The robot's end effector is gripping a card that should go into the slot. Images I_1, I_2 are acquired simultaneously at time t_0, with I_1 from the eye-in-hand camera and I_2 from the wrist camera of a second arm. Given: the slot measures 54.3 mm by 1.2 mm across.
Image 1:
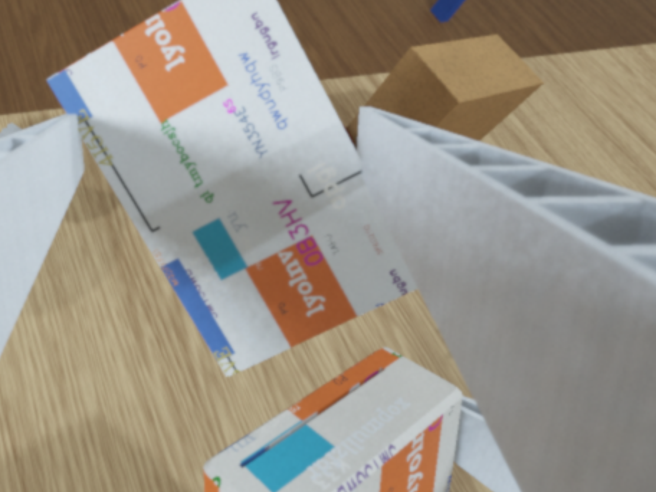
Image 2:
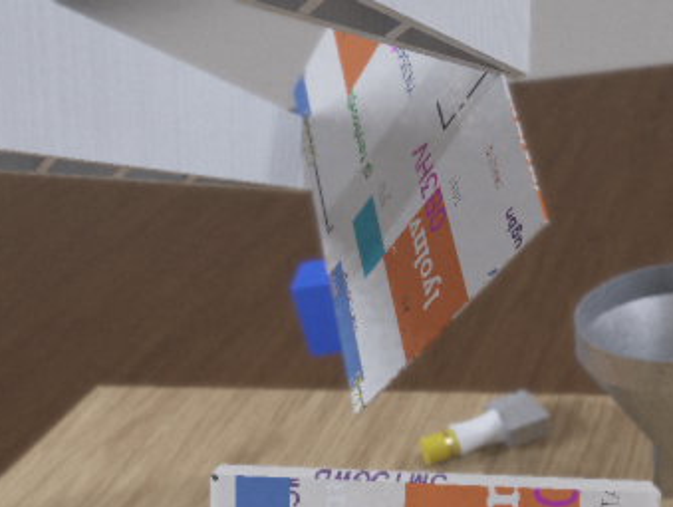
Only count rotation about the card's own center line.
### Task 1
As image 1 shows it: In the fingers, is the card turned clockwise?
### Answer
yes

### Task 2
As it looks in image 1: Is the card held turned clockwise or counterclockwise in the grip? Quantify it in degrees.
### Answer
clockwise, 2 degrees

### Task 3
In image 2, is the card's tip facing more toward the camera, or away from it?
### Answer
toward
